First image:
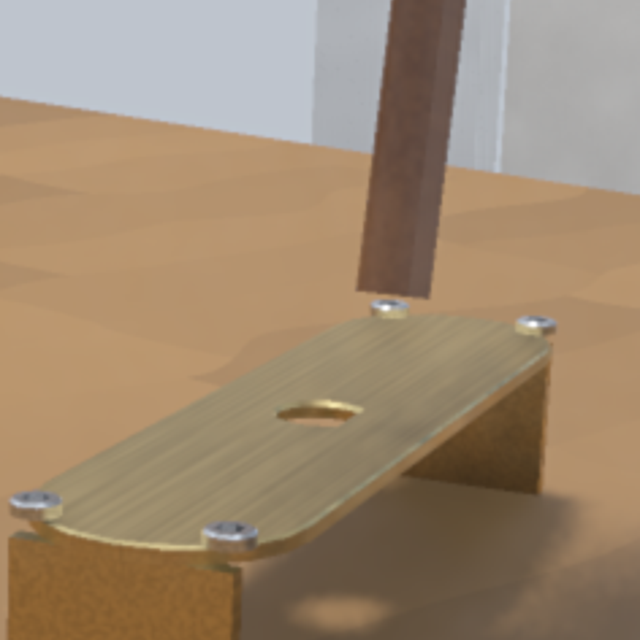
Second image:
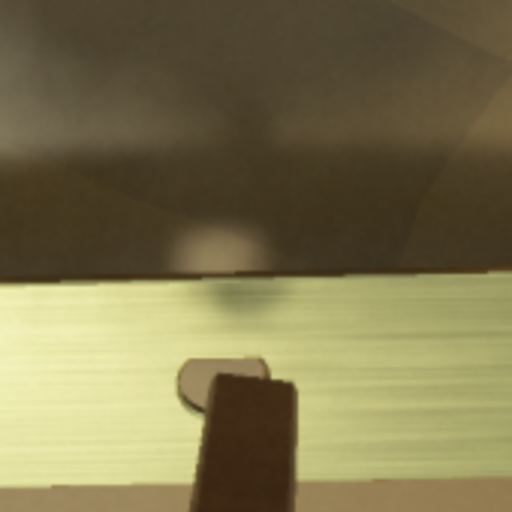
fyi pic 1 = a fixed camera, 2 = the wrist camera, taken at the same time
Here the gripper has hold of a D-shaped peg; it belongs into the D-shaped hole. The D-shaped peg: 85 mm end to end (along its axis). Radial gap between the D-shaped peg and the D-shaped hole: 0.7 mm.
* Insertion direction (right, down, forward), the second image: [0.00, -0.45, 0.89]
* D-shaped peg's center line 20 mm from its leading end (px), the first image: (414, 154)
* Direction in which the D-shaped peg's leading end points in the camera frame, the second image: [0.22, -0.44, 0.87]
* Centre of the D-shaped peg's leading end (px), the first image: (396, 295)
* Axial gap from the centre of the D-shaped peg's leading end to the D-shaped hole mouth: 18.8 mm
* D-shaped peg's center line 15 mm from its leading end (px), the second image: (245, 471)
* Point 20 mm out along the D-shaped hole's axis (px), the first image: (326, 278)
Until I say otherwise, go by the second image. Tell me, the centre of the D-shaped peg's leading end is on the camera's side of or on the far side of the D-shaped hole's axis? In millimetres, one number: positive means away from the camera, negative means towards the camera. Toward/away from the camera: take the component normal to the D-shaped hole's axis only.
-10.2
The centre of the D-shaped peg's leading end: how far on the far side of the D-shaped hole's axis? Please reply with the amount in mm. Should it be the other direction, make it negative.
-10.2
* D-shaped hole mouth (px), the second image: (223, 384)
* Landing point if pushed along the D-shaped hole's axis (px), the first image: (390, 424)
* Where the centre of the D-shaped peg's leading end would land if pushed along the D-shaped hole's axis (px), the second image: (232, 322)
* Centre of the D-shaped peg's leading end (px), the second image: (253, 398)
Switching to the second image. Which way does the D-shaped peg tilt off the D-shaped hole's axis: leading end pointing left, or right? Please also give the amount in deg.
12.0° right
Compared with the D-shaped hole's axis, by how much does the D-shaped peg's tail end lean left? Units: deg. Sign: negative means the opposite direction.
12.0
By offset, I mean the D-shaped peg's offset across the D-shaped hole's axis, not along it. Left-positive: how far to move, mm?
3.5 mm
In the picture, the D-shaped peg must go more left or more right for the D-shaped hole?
More left
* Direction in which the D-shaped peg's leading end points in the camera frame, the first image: [-0.12, 0.99, 0.05]
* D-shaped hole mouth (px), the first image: (321, 413)
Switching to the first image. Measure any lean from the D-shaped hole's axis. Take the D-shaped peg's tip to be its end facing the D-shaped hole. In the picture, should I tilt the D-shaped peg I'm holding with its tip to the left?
No
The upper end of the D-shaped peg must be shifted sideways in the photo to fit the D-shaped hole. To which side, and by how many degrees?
Left, 4.2°
